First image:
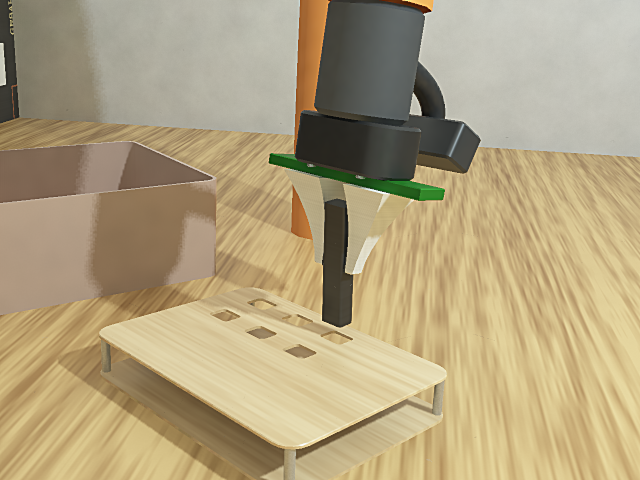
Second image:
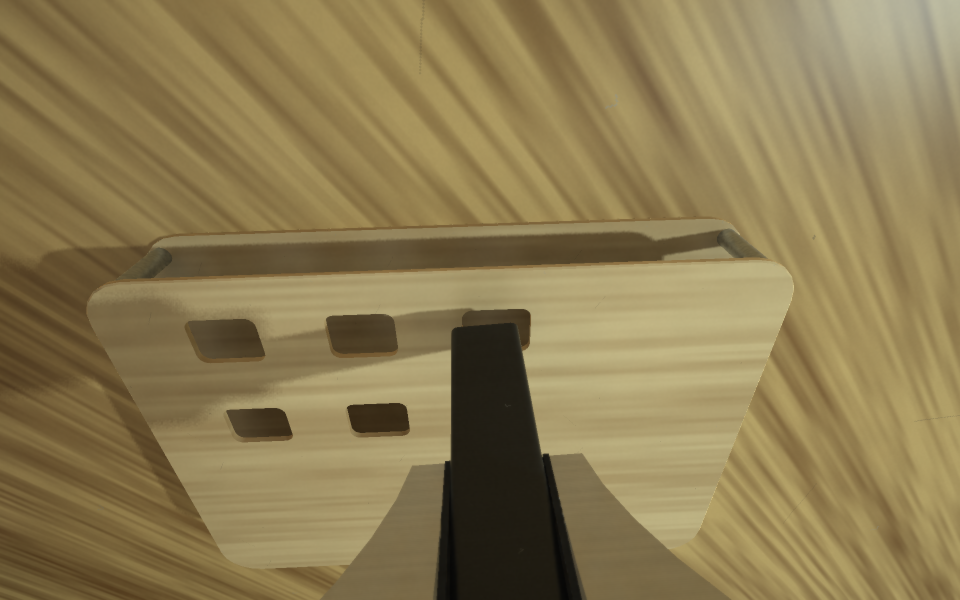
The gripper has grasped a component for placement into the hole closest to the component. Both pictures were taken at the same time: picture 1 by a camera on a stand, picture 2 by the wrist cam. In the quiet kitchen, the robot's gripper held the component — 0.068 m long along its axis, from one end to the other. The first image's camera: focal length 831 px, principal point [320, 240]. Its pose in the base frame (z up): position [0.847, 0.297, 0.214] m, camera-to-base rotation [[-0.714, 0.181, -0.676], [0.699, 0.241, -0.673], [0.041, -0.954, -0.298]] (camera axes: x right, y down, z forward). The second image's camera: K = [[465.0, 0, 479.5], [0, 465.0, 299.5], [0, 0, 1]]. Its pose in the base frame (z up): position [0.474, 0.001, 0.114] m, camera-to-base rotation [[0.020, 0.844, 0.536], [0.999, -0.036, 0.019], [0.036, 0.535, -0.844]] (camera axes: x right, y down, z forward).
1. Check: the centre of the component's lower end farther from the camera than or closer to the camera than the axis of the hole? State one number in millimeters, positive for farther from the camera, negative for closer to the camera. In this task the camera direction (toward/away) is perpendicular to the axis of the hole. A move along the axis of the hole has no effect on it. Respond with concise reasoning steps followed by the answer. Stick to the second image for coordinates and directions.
The second image: leading end at [485, 344], hole at [496, 331]
The first image: leading end at [336, 321], hole at [336, 337]
Let g be the gap along the axis, d the offset away from the second image's camera, and s the offset to the right in the second image
s ≈ -2.7 mm
In the second image it looks 2.5 mm out along the axis: 0.59 g + 0.8 d + 0.02 s = 2.5
In the first image it looks 8.8 mm out along the axis: 0.91 g - 0.31 d - 0.26 s = 8.8
Solving: g = 8.0 mm, d = -2.7 mm
Answer: -2.7

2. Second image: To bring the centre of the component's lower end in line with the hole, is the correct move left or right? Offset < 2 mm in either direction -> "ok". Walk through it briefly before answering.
Leading end at [485, 344], hole at [496, 331]
Gap along the axis ≈ 8.0 mm
Pushed straight in, it lands at [484, 323]
Its miss has a component of 11.6 px left
Scale that way ≈ 4.26 px/mm
Offset = 11.6 / 4.26 = 2.7 mm
Answer: right

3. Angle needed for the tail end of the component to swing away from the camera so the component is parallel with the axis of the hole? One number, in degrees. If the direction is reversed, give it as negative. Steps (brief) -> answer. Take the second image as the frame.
If it were straight, the component would be seen about 38° from end-on
It's seen about 40° from end-on
Its tail end leans 40 - 38 = 2° farther from the camera, so its leading end points closer to the camera
Answer: -2

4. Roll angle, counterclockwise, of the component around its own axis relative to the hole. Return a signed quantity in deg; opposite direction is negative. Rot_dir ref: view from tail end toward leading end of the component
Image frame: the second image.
3
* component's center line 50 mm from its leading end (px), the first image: [339, 236]
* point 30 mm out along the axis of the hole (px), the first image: [339, 286]
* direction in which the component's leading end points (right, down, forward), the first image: [-0.02, 0.94, 0.33]
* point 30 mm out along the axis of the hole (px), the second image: [507, 429]
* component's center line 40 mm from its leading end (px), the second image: [501, 518]
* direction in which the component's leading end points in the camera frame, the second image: [-0.05, -0.57, 0.82]
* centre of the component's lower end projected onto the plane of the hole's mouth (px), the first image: [336, 334]

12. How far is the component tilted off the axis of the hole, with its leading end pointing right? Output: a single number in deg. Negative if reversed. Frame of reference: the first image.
1

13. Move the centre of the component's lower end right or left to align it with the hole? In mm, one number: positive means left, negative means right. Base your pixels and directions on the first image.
-0.4

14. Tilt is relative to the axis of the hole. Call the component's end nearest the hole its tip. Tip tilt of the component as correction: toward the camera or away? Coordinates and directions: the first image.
As correction, the tip should be tilted 2° toward the camera.

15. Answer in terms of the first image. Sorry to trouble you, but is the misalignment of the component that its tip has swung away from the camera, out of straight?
Yes
